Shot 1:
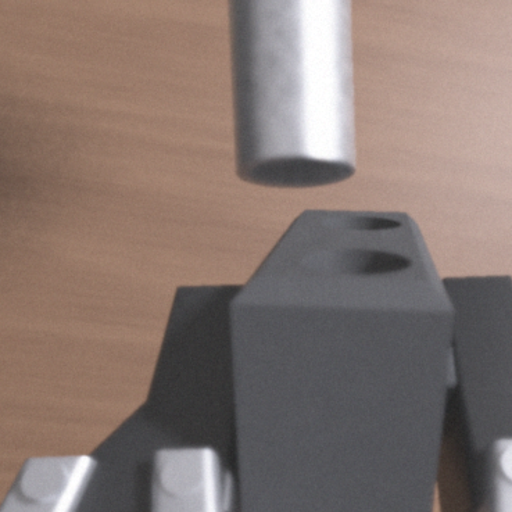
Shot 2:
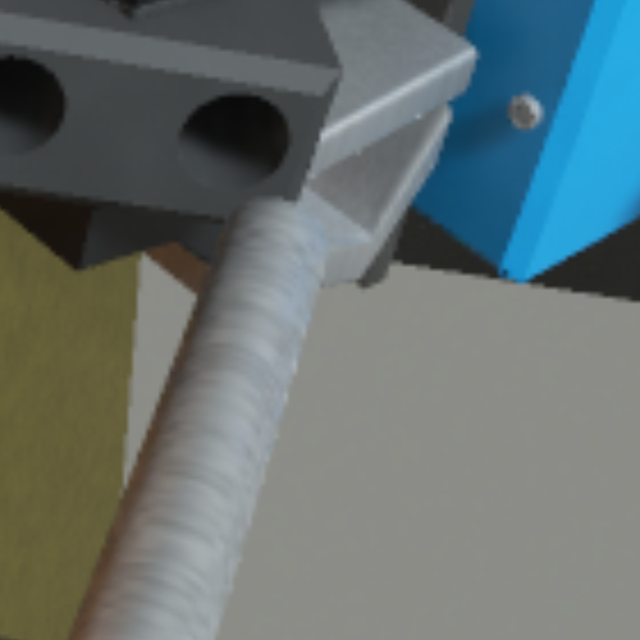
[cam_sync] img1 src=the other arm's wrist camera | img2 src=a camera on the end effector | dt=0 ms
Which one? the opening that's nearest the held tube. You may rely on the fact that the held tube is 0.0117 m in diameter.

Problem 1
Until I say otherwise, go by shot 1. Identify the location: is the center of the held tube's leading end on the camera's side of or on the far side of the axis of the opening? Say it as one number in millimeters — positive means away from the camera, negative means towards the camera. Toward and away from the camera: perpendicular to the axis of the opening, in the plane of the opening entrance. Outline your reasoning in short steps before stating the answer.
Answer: Shot 1: tip at (295, 173), opening at (356, 260)
Shot 2: tip at (274, 244), opening at (233, 142)
Let g be the gap along the axis, d the offset away from shot 1's camera, and s the offset to the right in shot 1
s ≈ -6.4 mm
In shot 1 it looks 8.2 mm out along the axis: 0.97 g + 0.22 d + 0.01 s = 8.2
In shot 2 it looks 1.1 mm across the axis (right is positive): -0.9 d + 0.43 s = 1.1
Solving: g = 9.5 mm, d = -4.3 mm
Final answer: -4.3
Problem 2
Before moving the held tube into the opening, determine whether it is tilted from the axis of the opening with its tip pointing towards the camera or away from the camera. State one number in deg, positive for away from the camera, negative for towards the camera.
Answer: -20
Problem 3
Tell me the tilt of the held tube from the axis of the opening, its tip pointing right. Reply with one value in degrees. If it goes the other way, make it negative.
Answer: 3
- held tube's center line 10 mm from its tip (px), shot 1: (291, 67)
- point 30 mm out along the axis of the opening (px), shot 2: (281, 307)
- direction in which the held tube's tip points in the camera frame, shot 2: [0.29, -0.50, 0.81]
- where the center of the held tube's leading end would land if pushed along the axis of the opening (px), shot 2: (260, 195)
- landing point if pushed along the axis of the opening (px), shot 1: (296, 269)
